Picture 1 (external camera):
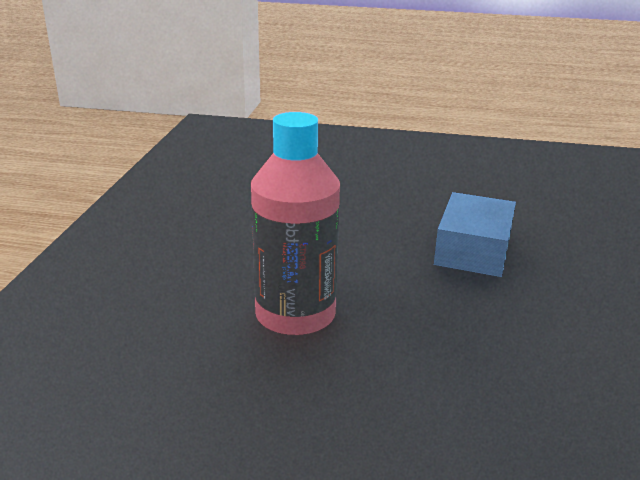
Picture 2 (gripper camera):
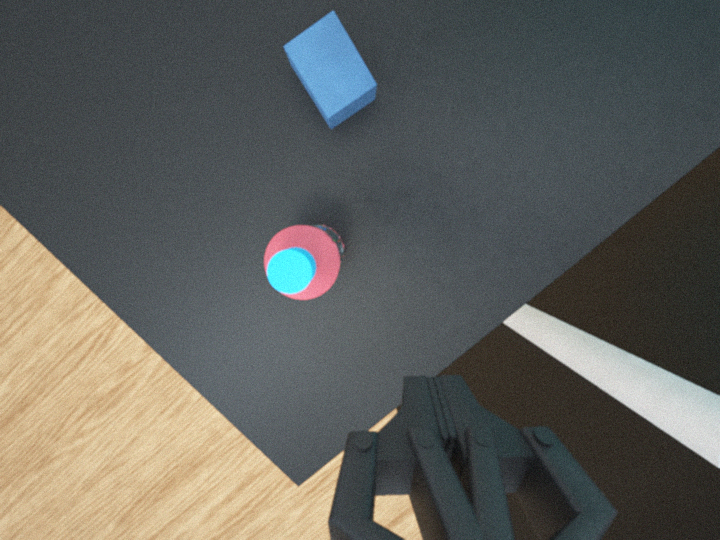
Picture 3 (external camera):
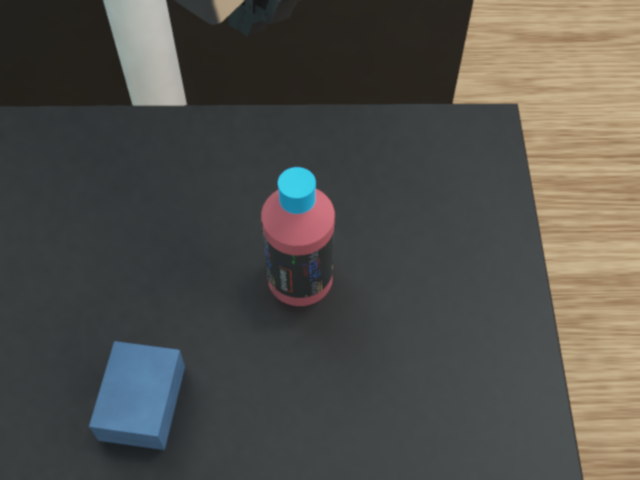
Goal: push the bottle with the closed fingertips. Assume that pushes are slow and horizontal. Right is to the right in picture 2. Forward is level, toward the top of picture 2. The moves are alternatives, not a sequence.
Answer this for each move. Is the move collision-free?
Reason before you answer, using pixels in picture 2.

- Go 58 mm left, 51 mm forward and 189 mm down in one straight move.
Path of the gripper's tip: (429, 394) to (319, 228)
Height above the table: 240 mm to 51 mm
After 115 mm, a finger hits the bottle at (310, 280).
Answer: No

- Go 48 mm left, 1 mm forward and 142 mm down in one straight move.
Path of the gripper's tip: (429, 394) to (325, 292)
Height above the table: 240 mm to 98 mm
After 140 mm, a finger hits the bottle at (316, 286).
Answer: No

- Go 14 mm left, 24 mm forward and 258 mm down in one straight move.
Path of the gripper's tip: (429, 394) to (364, 250)
Height above the table: 240 mm to -19 mm
After 175 mm, the body of the gripper hits the bottle at (319, 287).
Answer: No
